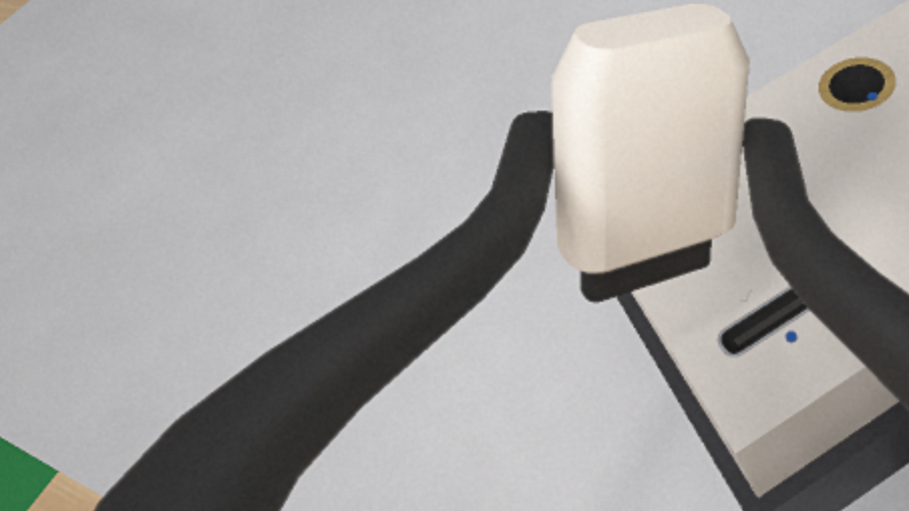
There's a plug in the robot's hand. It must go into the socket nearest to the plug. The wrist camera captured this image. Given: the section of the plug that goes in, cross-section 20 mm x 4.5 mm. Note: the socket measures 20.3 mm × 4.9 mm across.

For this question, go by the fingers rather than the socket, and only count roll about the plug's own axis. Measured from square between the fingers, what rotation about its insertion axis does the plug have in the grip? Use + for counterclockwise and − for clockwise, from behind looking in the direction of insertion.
28°
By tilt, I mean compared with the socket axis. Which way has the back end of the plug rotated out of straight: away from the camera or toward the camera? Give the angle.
Away from the camera, 10°
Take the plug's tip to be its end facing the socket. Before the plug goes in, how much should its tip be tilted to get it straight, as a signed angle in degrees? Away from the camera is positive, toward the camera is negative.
+10°
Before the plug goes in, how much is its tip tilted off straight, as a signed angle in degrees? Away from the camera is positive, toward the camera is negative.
-10°
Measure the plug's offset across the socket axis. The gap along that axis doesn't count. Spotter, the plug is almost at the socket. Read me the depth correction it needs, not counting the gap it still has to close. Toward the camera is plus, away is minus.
-4.3 mm
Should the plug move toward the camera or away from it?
away
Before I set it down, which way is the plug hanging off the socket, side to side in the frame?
Left
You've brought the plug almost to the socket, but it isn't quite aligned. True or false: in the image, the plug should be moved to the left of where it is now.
False
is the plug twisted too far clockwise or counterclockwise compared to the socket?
counterclockwise
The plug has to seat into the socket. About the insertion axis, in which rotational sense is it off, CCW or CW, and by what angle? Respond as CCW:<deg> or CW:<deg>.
CCW:2
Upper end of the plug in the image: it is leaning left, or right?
right
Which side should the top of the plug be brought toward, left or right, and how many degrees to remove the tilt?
Left, 21°
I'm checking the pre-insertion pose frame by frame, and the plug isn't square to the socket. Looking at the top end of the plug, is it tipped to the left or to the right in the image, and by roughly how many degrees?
To the right, about 21°
